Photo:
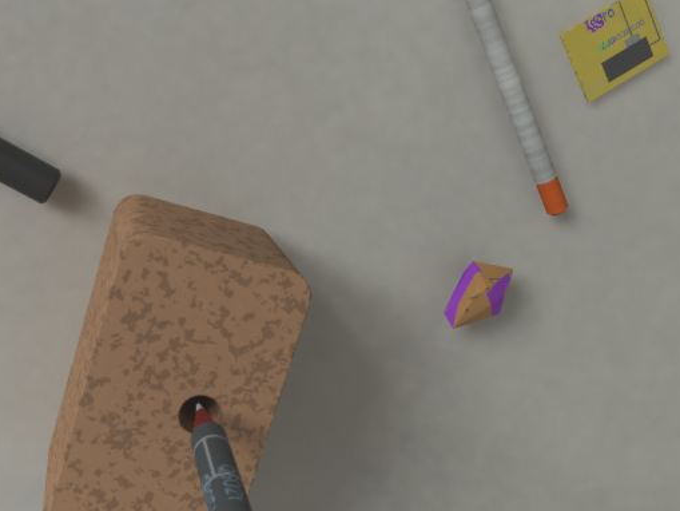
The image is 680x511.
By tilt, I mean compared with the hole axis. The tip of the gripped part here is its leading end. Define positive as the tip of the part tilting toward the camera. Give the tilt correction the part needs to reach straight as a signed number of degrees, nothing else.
-3

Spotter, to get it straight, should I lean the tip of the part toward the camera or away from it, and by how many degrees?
Away from the camera, 3°

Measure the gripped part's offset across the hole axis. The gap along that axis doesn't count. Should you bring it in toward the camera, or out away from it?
Out away from it

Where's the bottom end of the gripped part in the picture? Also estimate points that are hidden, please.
[198, 405]

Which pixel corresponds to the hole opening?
[200, 415]

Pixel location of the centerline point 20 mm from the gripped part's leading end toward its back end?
[208, 440]

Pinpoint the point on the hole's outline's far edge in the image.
[205, 433]

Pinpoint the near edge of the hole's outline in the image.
[195, 396]

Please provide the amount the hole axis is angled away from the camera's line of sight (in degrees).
24

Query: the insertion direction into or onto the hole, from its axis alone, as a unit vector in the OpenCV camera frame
[-0.26, -0.27, 0.93]

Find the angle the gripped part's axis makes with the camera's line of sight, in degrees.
26

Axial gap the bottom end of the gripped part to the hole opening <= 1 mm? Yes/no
Yes

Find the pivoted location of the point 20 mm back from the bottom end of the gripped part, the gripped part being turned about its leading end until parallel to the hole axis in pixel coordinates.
[207, 436]

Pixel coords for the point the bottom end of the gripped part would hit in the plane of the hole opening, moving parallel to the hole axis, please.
[198, 404]
